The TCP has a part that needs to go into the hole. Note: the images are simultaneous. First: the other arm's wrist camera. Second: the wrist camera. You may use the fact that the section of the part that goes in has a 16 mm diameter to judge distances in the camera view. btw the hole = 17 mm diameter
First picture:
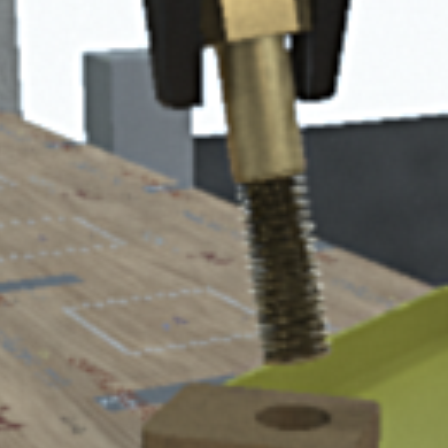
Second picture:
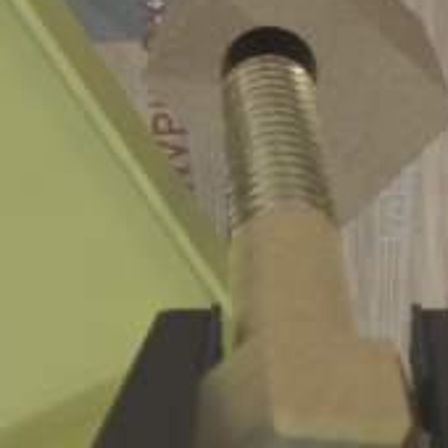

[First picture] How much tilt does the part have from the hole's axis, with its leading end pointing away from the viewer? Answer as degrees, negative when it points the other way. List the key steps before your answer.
If it were straight, the part would be seen about 72° from end-on
It's seen about 81° from end-on
Its tail end leans 81 - 72 = 9° away from the viewer, so its leading end points toward the viewer
So: -9

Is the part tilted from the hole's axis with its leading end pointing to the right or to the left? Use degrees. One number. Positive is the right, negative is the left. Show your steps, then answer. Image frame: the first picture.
Leading end at (296, 358)
50 mm back along its center line: (262, 126)
If it were straight, that would be at (300, 126)
The difference has a component of 38.8 px to the left
At about 4.82 px/mm, that's 38.8 / 4.82 = 8.0 mm
Its tail end leans asin(8.0 / 50) = 9° that way, so its leading end points to the right
So: 9

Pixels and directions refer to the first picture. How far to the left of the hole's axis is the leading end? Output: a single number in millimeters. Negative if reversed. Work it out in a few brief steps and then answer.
Leading end at (296, 358), hole at (293, 417)
Gap along the axis ≈ 14.0 mm
Pushed straight in, it lands at (295, 418)
Its miss has a component of 2.0 px to the right
Scale that way ≈ 4.5 px/mm
Offset = 2.0 / 4.5 = 0.4 mm
So: -0.4
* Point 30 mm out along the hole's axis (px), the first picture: (295, 286)
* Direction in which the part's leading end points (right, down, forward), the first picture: [0.16, 0.96, 0.24]
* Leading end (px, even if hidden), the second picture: (267, 96)
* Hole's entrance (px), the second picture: (269, 73)
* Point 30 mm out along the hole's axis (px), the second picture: (265, 139)
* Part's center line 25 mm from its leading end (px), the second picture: (278, 187)
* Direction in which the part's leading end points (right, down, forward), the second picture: [-0.10, -0.63, 0.77]
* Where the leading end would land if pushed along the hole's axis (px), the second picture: (269, 68)
